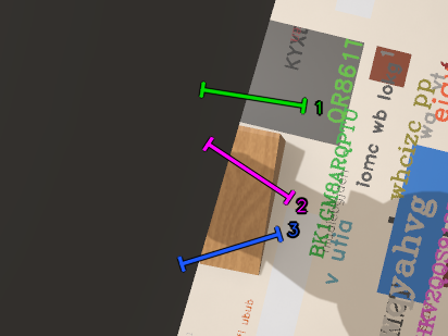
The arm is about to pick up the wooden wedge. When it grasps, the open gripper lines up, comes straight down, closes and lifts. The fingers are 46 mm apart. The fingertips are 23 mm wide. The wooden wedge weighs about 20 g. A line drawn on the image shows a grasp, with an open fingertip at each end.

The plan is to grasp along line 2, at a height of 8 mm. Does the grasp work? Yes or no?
Yes
